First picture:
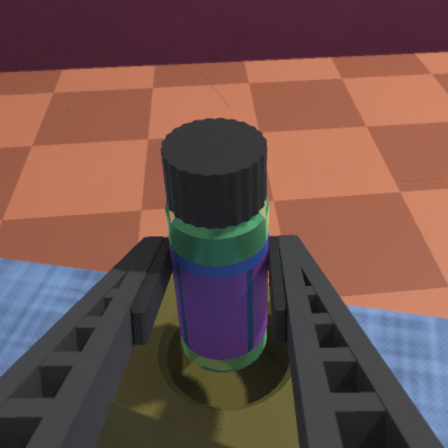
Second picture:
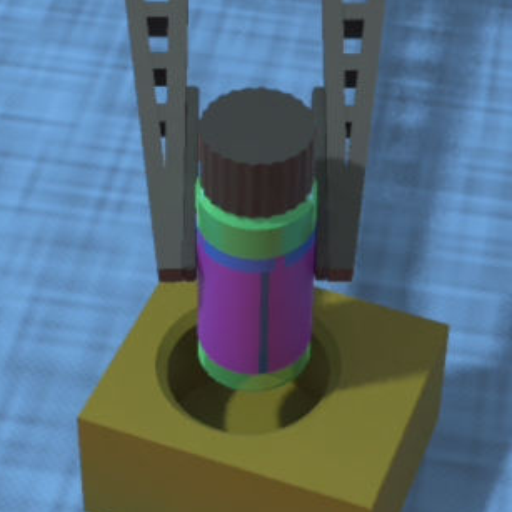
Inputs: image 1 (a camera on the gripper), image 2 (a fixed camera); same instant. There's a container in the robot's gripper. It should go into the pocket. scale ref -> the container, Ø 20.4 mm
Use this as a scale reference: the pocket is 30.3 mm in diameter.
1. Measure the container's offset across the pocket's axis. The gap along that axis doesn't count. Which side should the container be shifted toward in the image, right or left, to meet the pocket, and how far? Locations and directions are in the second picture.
Left, 1.0 mm

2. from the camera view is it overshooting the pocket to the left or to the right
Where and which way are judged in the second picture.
to the right

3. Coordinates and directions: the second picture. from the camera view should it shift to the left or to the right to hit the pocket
to the left
